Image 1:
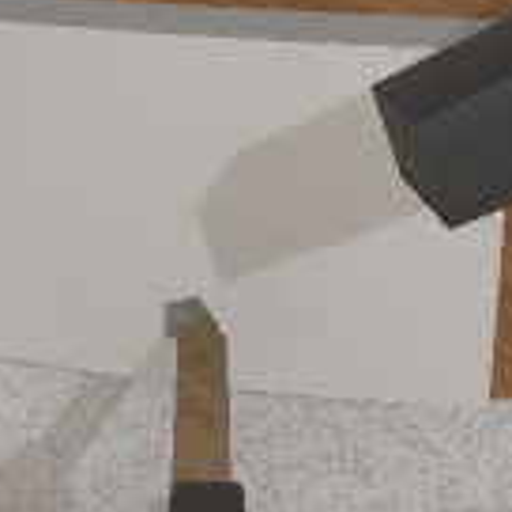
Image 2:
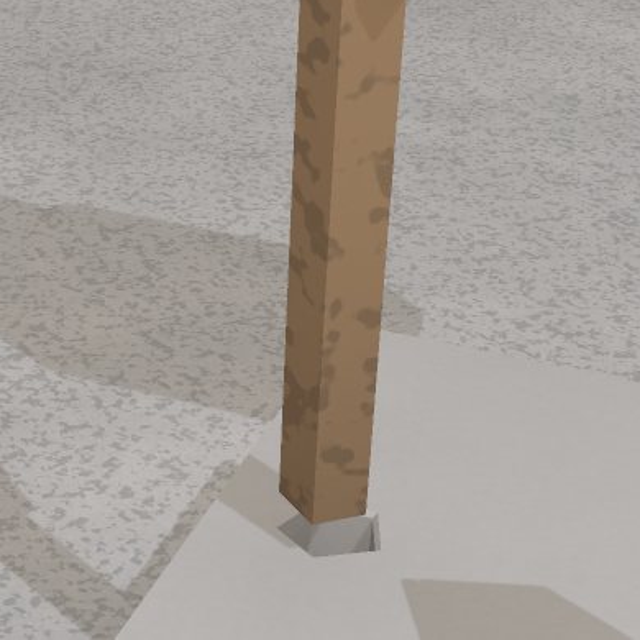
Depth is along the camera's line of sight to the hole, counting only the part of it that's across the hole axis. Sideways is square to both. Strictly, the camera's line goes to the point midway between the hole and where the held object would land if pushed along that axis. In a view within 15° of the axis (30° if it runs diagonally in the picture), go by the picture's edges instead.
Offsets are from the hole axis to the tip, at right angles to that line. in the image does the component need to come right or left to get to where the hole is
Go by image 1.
left
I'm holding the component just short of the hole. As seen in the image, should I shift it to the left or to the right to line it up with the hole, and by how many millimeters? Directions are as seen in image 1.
To the left, 2.8 mm
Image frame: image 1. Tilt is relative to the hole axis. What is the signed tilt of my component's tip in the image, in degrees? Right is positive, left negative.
-11°
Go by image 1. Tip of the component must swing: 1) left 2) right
2
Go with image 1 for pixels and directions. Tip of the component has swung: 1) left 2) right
1
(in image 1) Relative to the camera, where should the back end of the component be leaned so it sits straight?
Away from the camera
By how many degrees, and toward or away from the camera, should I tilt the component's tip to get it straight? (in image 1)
7 degrees, toward the camera.
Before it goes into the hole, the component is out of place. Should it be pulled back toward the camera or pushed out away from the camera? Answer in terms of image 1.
Pushed out
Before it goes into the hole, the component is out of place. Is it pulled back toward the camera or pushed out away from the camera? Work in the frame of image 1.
Pulled back
